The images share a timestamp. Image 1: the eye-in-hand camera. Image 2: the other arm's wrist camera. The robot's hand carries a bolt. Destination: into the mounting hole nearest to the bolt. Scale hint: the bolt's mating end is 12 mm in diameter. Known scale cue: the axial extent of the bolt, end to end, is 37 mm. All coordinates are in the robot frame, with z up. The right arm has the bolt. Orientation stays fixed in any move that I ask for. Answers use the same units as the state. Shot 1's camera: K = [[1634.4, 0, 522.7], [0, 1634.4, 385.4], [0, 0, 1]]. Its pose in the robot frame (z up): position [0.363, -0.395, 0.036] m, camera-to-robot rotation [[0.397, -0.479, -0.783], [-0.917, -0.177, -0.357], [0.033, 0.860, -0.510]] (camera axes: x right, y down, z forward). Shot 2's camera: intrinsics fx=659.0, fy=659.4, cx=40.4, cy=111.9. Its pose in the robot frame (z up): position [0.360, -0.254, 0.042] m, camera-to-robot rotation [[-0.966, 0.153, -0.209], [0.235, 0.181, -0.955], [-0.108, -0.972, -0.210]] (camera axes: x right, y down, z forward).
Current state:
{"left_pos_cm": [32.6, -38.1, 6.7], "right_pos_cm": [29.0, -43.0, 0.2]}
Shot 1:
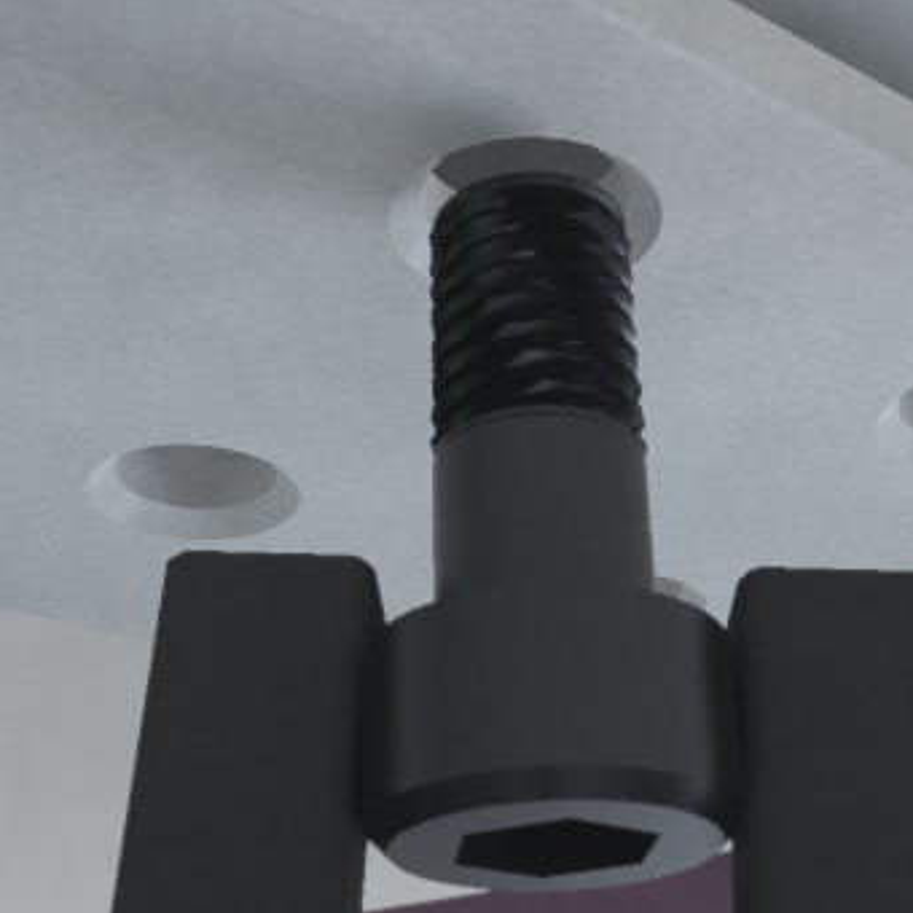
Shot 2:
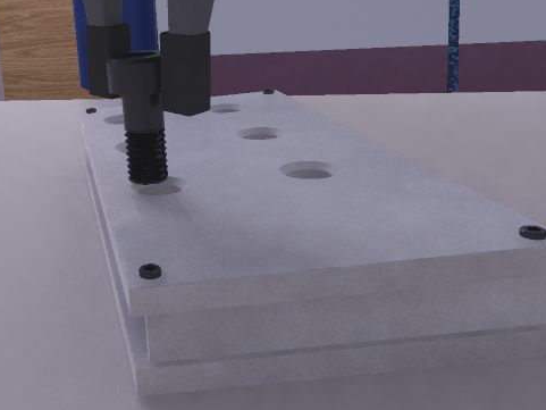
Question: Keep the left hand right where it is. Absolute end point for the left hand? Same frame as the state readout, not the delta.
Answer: [32.6, -38.1, 6.7]
